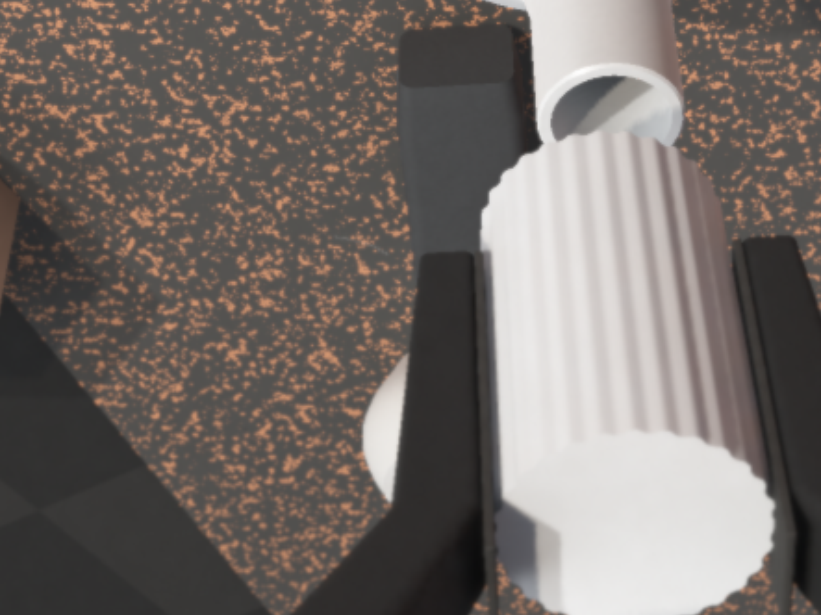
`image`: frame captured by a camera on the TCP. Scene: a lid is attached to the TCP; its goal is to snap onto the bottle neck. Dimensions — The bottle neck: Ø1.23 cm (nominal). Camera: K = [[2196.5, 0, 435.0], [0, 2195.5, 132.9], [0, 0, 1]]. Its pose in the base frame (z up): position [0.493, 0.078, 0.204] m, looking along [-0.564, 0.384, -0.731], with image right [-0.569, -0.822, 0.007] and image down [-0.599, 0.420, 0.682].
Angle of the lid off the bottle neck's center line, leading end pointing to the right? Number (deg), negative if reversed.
-1

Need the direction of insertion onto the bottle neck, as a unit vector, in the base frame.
[0.00, 0.00, -1.00]

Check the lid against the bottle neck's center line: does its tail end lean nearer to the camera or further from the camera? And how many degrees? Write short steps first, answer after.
Leading end at [601, 227]
30 mm back along its center line: [631, 511]
If it were straight, that would be at [628, 542]
The difference has a component of 29.1 px nearer to the camera
At about 9.01 px/mm, that's 29.1 / 9.01 = 3.2 mm
Its tail end leans asin(3.2 / 30) = 6° that way, so its leading end points further from the camera
So: Nearer, 6 degrees

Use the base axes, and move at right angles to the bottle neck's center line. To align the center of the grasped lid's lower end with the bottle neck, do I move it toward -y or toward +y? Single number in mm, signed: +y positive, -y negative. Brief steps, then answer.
Move to the right ≈ 1.6 mm, along [-0.47, -0.88, 0.00]
Move further from the camera ≈ 1.7 mm, along [-0.88, 0.47, 0.00]
y: 1.6 × -0.88 + 1.7 × 0.47 = -0.6 mm
So: -0.6

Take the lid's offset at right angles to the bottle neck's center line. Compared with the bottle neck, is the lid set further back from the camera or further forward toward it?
Further forward

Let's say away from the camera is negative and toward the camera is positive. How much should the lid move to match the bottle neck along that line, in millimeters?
-1.7 mm

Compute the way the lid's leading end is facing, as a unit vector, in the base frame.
[-0.09, 0.06, -0.99]
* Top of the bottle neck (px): [611, 120]
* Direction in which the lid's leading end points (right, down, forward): [-0.01, -0.60, 0.80]
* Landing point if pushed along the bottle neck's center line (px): [590, 107]
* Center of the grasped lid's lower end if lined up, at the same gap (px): [622, 240]
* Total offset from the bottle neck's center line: 2.3 mm
